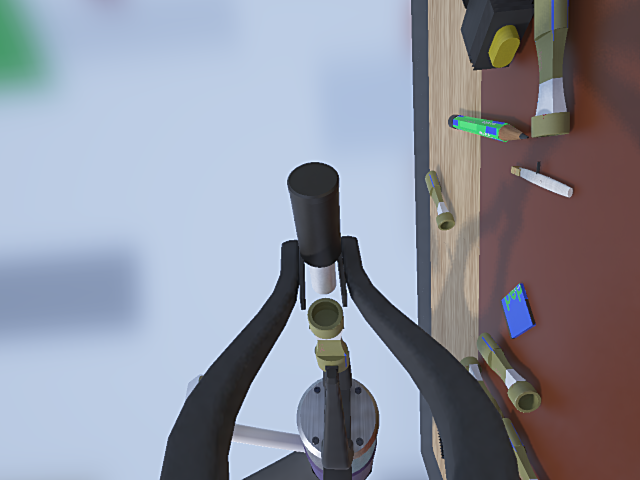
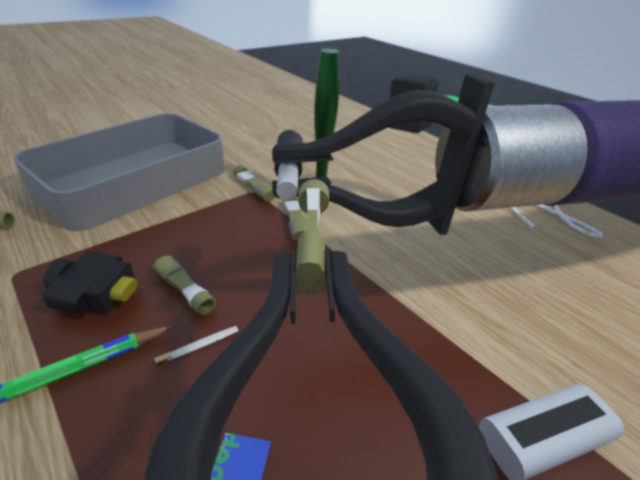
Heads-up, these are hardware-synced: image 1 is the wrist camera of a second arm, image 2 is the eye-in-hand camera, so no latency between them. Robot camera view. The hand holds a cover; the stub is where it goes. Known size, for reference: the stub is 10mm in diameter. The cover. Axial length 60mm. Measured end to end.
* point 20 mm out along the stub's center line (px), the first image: [326, 307]

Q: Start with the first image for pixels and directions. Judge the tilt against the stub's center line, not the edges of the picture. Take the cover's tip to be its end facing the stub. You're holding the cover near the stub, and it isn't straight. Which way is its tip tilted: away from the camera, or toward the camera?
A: toward
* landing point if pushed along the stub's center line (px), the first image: [325, 312]
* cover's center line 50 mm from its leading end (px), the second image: [310, 260]
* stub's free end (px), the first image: [324, 284]
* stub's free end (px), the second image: [287, 191]
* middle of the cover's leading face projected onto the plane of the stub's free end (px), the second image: [313, 191]
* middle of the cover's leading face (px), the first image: [325, 313]

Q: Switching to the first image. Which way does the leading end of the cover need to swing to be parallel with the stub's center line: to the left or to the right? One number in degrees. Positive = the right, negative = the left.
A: 1

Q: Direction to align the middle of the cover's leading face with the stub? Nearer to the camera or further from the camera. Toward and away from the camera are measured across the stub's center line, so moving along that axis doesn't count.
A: further

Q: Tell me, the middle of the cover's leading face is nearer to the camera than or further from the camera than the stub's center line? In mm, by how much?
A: nearer, 12.8 mm
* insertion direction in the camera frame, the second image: [-0.02, -0.61, 0.79]
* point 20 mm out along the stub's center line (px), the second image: [285, 214]
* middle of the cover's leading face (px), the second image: [314, 192]
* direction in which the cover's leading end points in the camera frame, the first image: [-0.10, -0.56, -0.82]

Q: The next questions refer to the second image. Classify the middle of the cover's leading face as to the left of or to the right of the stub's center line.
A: right

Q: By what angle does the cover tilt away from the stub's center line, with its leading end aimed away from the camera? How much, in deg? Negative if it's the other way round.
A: -1
